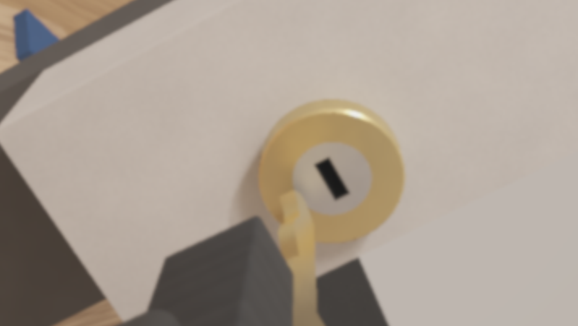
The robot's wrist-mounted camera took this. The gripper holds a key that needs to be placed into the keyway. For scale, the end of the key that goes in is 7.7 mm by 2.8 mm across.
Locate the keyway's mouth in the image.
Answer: (332, 178)

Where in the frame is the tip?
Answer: (296, 202)

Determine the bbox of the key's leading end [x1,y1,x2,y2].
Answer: [286, 193, 306, 210]

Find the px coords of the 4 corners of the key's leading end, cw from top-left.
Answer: (286, 200), (300, 193), (306, 204), (292, 210)

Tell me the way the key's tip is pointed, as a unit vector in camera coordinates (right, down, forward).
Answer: [0.00, -0.30, 0.95]

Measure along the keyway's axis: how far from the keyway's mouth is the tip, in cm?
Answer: 0.19 cm

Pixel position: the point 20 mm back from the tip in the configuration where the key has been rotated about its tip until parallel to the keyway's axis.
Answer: (296, 262)

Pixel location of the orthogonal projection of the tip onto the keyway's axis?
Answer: (332, 183)

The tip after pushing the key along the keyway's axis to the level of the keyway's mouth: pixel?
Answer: (296, 197)

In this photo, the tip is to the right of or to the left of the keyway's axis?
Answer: Left

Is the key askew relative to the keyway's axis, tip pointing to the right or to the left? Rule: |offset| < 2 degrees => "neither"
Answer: neither

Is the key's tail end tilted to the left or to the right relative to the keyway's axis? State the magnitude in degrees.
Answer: 0.0 degrees

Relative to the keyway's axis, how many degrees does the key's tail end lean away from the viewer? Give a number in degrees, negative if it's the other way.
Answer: 0.8

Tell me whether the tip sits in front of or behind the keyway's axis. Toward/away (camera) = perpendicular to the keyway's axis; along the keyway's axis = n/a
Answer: Behind

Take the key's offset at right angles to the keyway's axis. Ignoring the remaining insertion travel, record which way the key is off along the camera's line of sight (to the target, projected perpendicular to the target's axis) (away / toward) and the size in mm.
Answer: Away, 3.2 mm
